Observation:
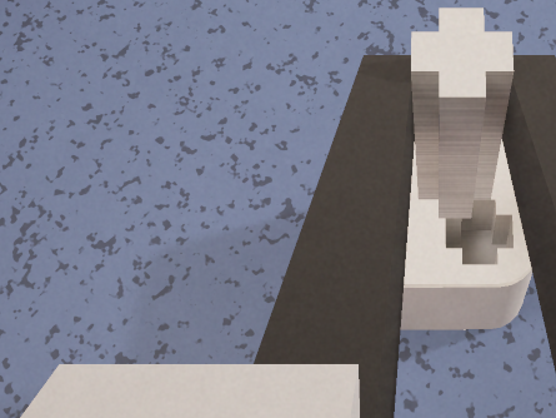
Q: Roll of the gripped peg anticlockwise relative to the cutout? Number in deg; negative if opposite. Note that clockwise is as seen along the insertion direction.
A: 0

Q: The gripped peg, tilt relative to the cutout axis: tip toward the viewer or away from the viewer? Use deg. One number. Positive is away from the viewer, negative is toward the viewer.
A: 2

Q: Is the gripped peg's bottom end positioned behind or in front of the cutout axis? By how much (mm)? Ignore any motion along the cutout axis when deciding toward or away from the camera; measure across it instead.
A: In front, 4.1 mm

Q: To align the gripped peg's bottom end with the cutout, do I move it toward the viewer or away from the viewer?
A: Away

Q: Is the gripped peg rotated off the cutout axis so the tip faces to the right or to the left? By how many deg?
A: Left, 1°

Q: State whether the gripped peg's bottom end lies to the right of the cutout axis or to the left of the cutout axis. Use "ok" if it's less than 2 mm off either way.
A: Left

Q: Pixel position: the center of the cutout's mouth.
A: (479, 231)

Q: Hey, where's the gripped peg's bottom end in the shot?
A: (454, 184)

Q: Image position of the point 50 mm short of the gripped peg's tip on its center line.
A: (460, 81)

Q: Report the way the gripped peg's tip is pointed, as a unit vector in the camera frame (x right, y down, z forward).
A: [0.00, 0.44, 0.90]

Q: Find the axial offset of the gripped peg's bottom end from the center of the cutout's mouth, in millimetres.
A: 43.1 mm

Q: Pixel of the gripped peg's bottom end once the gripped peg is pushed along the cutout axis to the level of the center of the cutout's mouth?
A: (453, 244)

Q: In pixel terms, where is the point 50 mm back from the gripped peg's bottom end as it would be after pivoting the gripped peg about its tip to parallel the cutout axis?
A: (456, 73)
